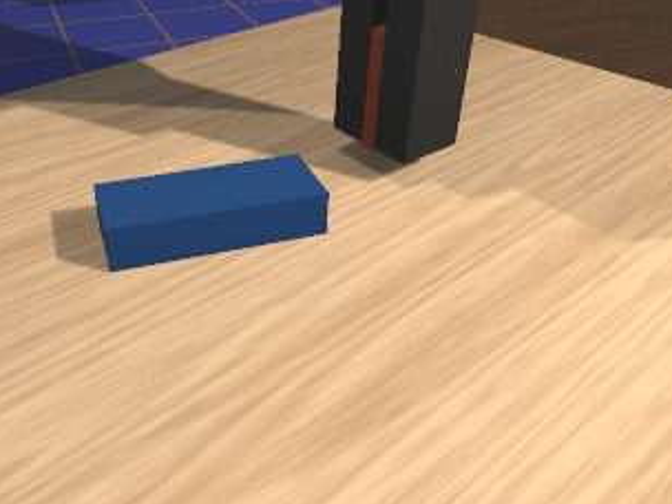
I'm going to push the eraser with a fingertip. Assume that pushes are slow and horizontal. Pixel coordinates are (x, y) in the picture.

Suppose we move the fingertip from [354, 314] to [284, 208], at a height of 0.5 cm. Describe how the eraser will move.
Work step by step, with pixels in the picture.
In the picture, it goes mostly up.
The center of mass is at [210, 209].
The push's line passes right of the center of mass.
Pushing up, right of the center of mass, turns it counterclockwise.
Answer: It slides, and turns counterclockwise by about 35° (seen from above).
